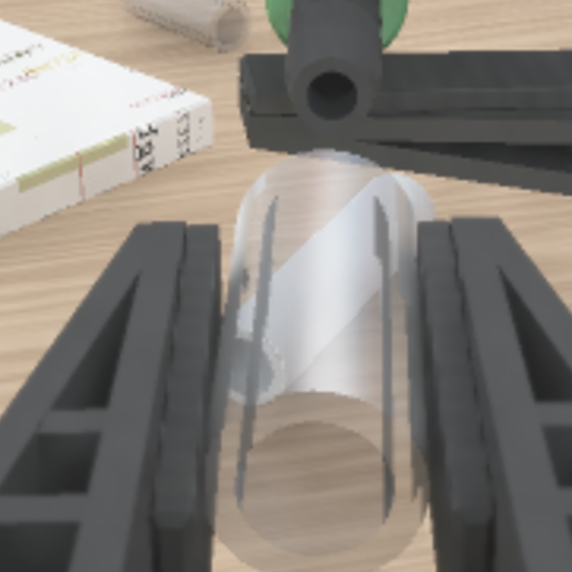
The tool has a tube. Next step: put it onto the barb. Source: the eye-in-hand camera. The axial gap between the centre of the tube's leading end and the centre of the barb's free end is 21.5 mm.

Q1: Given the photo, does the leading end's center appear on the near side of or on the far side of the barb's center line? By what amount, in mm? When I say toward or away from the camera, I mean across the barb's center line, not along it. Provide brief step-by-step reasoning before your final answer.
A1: Leading end at [326, 231], barb at [331, 96]
Gap along the axis ≈ 21.5 mm
Pushed straight on, it lands at [332, 115]
Its miss has a component of 19.3 px to the far side
Scale that way ≈ 13.26 px/mm
Offset = 19.3 / 13.26 = 1.5 mm
So: far side, 1.5 mm
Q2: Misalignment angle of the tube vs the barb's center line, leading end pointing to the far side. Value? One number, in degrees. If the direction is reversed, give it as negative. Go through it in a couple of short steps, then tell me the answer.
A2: Leading end at [326, 231]
20 mm back along its center line: [319, 393]
If it were straight, that would be at [319, 378]
The difference has a component of 15.0 px to the far side
At about 16.79 px/mm, that's 15.0 / 16.79 = 0.9 mm
Its tail end leans asin(0.9 / 20) = 3° that way, so its leading end points to the near side
So: -3
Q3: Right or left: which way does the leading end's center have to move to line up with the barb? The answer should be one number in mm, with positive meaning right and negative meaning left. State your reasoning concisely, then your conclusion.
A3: Leading end at [326, 231], barb at [331, 96]
Gap along the axis ≈ 21.5 mm
Pushed straight on, it lands at [332, 115]
Its miss has a component of 1.2 px right
Scale that way ≈ 13.95 px/mm
Offset = 1.2 / 13.95 = 0.1 mm
So: -0.1
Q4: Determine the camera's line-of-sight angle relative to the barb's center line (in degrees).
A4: 19°
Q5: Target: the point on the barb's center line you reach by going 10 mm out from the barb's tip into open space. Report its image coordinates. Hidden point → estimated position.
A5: [329, 144]
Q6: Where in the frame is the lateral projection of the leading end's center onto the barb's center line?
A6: [326, 209]
